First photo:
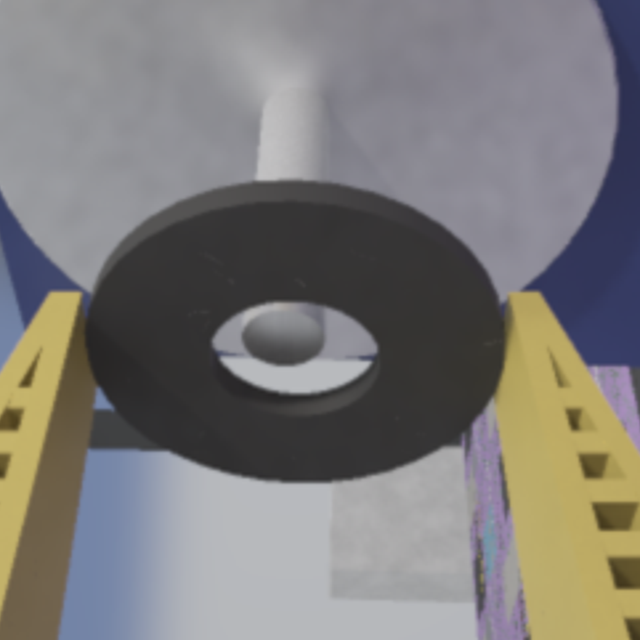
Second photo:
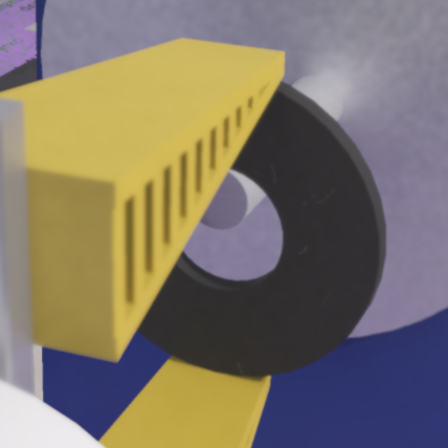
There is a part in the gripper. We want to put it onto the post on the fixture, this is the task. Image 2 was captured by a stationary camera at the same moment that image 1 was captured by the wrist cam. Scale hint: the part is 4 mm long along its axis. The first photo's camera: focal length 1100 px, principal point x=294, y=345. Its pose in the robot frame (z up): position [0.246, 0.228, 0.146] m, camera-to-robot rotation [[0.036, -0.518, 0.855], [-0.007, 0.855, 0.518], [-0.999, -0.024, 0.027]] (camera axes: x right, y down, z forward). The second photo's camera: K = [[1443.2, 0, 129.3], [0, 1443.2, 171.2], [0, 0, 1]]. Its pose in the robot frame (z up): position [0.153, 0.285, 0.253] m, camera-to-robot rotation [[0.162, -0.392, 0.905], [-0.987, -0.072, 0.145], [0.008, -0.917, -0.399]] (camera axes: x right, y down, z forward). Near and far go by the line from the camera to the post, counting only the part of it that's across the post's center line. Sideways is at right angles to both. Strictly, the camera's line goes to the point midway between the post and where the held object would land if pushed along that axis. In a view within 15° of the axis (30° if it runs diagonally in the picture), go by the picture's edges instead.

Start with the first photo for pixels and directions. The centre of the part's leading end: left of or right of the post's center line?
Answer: Right
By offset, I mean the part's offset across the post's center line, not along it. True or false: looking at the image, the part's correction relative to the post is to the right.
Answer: False
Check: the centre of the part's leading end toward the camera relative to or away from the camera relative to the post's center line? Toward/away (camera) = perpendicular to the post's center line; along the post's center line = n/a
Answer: Toward
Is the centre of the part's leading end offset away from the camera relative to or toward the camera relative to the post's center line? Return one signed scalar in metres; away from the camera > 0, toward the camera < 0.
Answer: -0.0037
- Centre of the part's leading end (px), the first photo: x=295, y=339
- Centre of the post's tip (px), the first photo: x=283, y=339
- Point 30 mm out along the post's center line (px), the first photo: x=272, y=524
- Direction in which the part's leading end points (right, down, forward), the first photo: [0.04, -0.74, 0.67]
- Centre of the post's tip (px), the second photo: x=216, y=198
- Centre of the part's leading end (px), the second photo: x=228, y=219
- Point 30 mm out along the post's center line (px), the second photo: x=140, y=271
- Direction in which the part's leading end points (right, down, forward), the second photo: [0.43, -0.35, 0.83]
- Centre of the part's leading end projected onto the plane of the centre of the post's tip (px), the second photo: x=235, y=212
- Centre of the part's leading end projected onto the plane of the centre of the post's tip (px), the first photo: x=296, y=321
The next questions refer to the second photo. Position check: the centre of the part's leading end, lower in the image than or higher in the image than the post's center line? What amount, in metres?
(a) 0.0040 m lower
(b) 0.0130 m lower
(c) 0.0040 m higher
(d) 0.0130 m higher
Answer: a
